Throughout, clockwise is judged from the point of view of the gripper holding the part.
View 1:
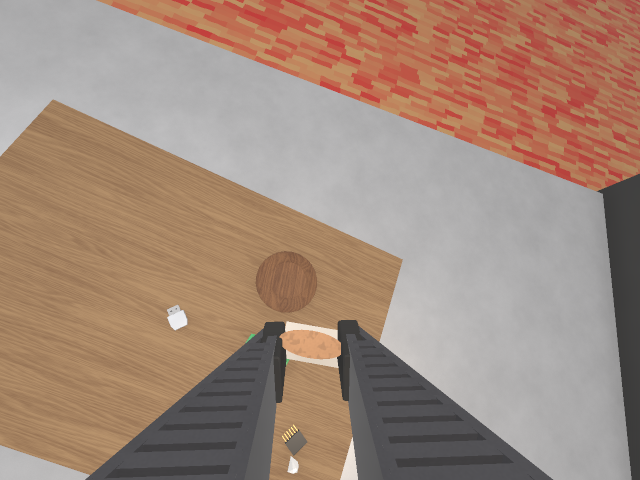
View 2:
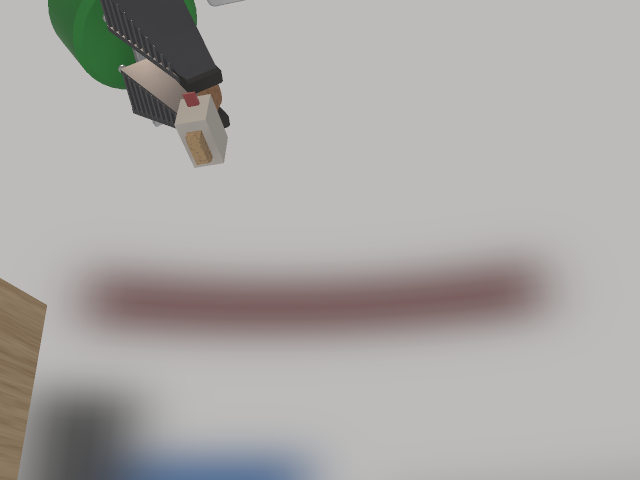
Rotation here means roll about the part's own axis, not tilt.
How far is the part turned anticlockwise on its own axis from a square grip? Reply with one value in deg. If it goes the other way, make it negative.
-11
